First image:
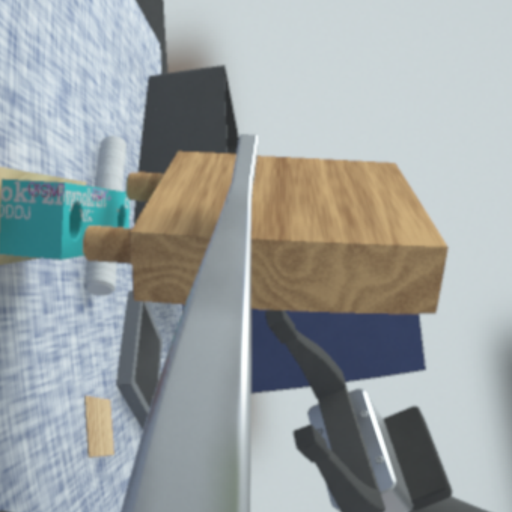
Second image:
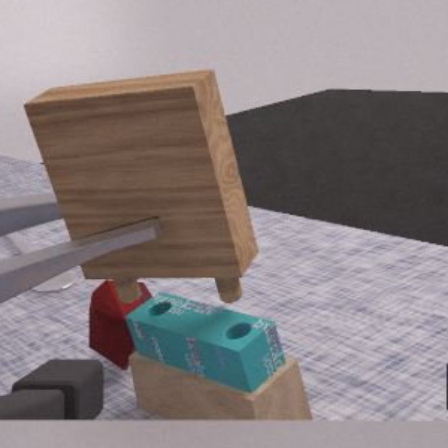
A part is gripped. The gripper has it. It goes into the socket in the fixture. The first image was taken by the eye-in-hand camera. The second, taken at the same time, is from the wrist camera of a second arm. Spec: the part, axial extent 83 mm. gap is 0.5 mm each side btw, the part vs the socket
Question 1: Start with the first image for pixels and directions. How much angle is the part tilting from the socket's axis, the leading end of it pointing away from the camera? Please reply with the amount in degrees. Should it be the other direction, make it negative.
-2.0
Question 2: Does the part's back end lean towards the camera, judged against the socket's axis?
No
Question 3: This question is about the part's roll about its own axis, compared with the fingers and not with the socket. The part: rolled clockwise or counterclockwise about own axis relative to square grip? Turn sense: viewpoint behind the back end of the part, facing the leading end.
Clockwise
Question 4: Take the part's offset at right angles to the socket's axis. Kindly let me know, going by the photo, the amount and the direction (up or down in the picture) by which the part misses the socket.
Up, 2.8 mm
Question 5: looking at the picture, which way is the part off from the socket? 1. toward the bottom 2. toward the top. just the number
2
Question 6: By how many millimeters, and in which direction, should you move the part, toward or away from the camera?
9.7 mm away from the camera
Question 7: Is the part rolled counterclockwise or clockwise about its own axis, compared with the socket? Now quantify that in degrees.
21.6° counterclockwise
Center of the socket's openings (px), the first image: x=101, y=220
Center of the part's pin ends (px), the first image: x=110, y=211
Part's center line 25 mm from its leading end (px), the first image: x=200, y=216
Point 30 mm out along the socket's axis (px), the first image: x=203, y=227
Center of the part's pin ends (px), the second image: x=180, y=297
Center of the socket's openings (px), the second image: x=196, y=319
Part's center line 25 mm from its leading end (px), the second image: x=162, y=239
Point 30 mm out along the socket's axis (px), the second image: x=172, y=247
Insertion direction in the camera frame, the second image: [0.23, 0.89, 0.39]
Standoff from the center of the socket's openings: 5.4 mm
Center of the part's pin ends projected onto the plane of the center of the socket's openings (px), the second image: x=184, y=310
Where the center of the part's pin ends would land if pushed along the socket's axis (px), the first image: x=91, y=209
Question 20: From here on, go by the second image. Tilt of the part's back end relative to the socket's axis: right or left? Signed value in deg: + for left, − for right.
-1.2
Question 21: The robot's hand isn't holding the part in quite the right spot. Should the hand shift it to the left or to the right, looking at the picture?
It should shift it to the right.
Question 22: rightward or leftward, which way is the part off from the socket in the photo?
leftward
